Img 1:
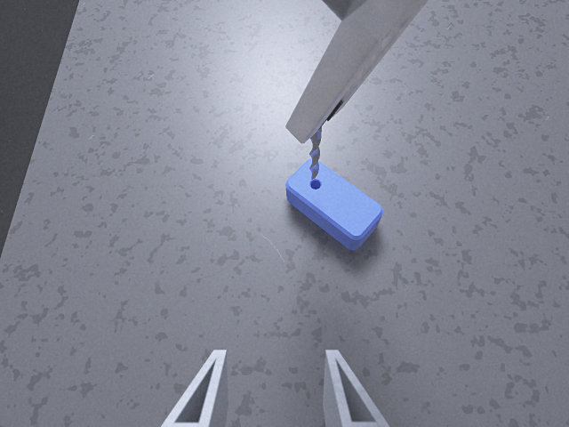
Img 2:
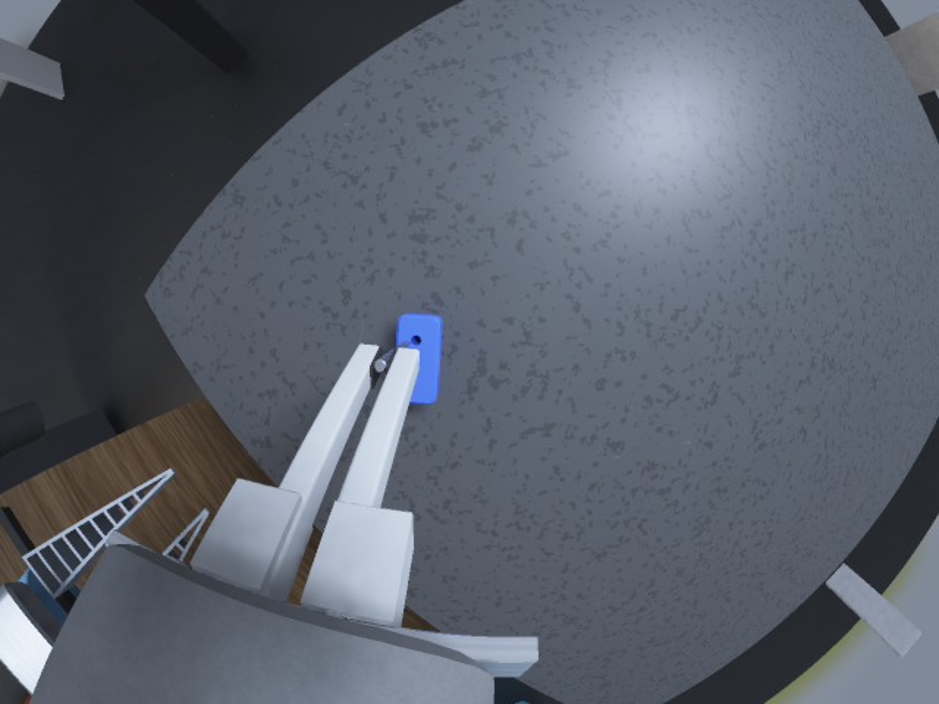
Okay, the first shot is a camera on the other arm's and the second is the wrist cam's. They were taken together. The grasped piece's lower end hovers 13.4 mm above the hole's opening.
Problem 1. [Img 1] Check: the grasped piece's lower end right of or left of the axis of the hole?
left
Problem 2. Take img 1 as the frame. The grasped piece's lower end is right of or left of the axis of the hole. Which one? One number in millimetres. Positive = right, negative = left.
-1.3
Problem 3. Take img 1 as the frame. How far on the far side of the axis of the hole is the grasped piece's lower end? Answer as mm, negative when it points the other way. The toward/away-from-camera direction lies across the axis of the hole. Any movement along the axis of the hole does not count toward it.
-2.3
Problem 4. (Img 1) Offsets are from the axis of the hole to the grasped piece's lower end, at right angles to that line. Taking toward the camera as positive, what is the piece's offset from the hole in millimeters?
2.3 mm
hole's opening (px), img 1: x=315, y=184
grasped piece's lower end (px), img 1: x=313, y=175
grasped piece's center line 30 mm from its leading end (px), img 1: x=315, y=144
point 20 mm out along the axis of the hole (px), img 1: x=316, y=166
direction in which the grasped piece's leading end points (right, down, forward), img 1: [0.05, 0.42, 0.91]
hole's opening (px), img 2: x=415, y=340
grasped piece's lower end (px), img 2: x=407, y=344
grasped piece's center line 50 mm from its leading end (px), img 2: x=388, y=359
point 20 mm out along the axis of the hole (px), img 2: x=410, y=345
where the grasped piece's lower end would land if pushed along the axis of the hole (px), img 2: x=411, y=341
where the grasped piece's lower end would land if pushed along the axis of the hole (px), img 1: x=313, y=187
